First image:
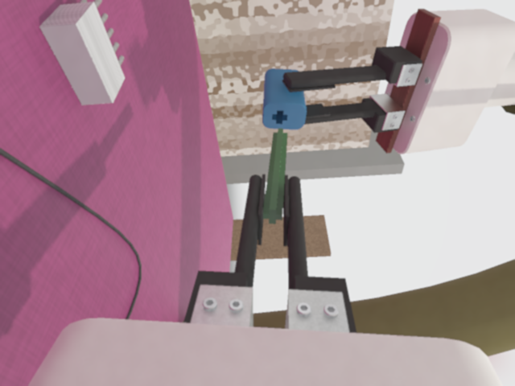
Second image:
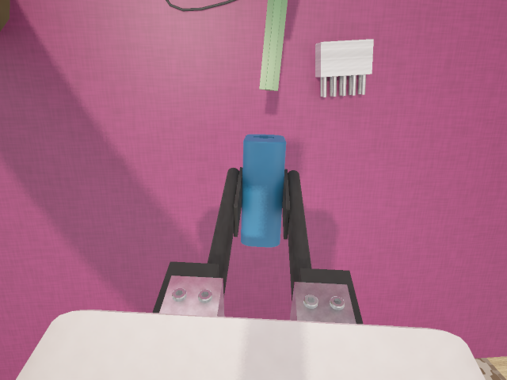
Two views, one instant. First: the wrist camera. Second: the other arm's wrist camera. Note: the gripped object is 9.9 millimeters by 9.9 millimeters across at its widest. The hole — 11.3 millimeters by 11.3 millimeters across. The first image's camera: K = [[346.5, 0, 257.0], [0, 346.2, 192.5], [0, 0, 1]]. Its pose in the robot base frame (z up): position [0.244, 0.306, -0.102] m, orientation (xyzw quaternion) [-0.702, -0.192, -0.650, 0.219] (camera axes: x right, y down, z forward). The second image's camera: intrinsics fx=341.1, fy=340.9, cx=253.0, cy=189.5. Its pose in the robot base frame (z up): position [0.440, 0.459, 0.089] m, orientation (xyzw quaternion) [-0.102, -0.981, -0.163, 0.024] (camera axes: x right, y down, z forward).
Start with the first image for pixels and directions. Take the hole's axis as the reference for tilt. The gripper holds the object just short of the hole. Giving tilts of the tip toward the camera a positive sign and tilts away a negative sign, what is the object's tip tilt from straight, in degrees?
-4°
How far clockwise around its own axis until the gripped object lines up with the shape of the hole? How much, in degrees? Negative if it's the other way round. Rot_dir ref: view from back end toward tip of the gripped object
2
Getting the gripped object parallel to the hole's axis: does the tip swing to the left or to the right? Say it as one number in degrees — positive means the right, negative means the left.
-3
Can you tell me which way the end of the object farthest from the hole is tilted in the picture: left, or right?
Left
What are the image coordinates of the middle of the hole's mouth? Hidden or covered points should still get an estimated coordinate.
(279, 117)
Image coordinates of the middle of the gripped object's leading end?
(280, 134)
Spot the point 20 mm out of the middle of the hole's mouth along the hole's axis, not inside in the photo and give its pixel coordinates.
(280, 132)
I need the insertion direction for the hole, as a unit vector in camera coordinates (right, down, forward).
[0.04, -0.68, 0.73]
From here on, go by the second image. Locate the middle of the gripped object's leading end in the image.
(268, 90)
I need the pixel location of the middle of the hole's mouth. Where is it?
(263, 137)
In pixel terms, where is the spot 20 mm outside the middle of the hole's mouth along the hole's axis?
(265, 99)
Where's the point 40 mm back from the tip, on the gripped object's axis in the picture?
(276, 8)
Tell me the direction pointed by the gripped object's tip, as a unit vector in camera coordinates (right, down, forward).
[-0.09, 0.97, 0.22]
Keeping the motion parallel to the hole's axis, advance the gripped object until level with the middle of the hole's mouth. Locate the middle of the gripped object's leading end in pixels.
(266, 137)
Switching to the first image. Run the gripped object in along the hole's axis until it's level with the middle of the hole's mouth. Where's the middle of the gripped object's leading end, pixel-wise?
(280, 115)
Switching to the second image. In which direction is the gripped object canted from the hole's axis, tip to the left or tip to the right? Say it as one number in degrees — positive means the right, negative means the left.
-3
